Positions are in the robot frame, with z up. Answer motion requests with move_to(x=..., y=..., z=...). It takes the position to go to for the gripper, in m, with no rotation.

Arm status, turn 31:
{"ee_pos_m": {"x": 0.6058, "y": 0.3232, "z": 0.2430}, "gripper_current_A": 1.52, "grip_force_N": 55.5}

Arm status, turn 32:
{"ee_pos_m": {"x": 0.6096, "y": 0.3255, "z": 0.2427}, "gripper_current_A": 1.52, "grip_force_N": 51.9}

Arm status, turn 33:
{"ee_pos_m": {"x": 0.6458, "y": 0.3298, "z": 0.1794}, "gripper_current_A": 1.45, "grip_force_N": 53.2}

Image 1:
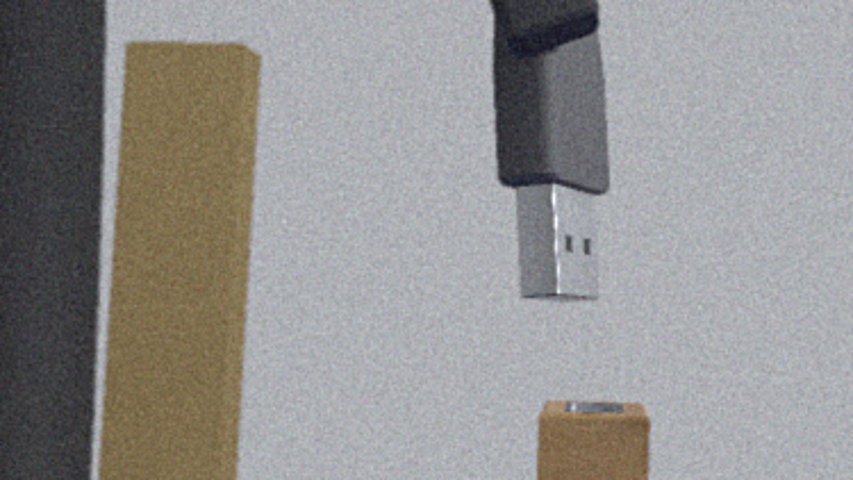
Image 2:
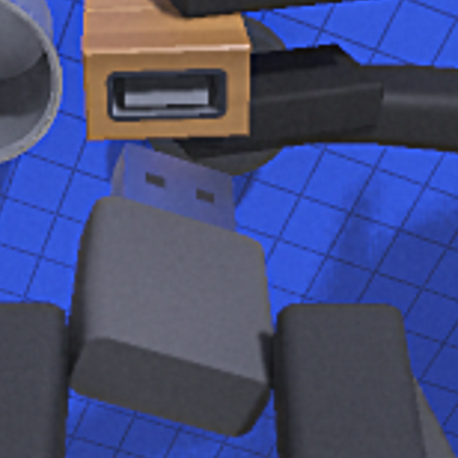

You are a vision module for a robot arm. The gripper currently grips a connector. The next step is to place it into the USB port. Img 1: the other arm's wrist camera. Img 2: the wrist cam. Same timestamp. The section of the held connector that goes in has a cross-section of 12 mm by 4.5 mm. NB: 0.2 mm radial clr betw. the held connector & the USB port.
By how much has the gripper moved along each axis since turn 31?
{"x": 0.0400, "y": 0.0066, "z": -0.0636}
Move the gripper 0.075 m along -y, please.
move_to(x=0.6458, y=0.2548, z=0.1794)
